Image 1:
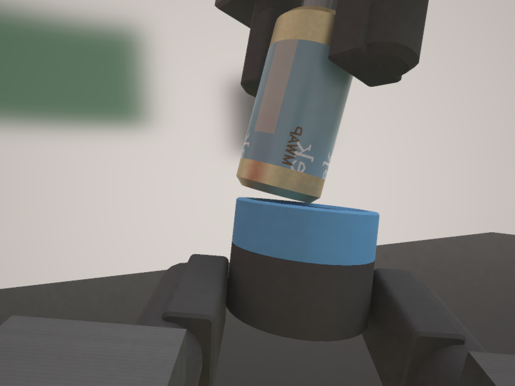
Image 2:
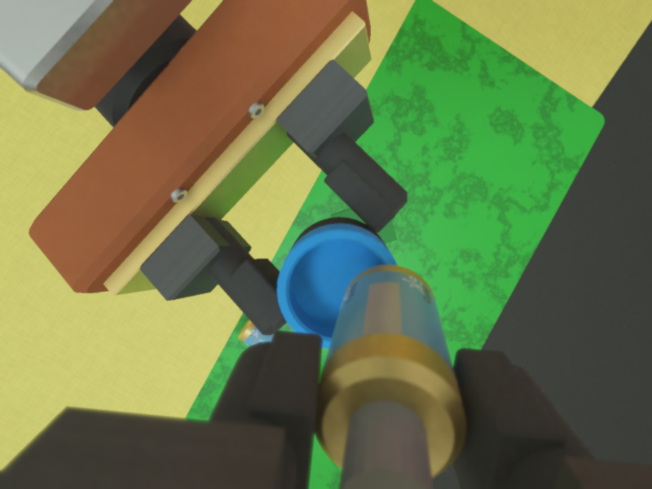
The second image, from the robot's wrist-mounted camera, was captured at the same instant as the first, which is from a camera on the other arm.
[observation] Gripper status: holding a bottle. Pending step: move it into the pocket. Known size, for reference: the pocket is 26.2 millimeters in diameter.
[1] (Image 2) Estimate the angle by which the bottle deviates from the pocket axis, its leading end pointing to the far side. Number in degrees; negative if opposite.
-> -3

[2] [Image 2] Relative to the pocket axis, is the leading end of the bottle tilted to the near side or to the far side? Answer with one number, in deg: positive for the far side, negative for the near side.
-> -3

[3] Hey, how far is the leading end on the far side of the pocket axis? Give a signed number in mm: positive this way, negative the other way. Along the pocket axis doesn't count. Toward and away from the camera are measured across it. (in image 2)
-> 5

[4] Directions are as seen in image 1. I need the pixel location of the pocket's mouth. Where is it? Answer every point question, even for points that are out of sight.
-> [305, 204]

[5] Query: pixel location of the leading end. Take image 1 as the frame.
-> [276, 193]

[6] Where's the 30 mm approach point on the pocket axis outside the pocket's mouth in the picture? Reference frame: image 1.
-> [319, 75]

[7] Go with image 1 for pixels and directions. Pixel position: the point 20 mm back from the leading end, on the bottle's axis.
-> [295, 120]

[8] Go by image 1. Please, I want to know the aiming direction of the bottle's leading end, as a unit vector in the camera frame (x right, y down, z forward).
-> [-0.25, 0.97, 0.04]

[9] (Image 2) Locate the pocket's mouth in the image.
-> [339, 291]

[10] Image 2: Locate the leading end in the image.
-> [388, 305]

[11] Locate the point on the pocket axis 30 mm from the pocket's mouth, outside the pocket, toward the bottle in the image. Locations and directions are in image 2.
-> [341, 343]

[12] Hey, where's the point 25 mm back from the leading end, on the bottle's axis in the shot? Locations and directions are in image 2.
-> [387, 359]

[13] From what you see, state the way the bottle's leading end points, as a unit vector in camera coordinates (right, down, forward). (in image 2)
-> [0.15, -0.26, 0.95]

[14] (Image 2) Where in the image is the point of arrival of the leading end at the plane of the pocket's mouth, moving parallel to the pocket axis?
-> [387, 302]

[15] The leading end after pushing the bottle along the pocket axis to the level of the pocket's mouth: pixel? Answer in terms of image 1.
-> [275, 199]

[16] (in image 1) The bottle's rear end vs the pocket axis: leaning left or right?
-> right

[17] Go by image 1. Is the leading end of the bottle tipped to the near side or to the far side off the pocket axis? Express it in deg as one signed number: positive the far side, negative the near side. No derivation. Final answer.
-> 1
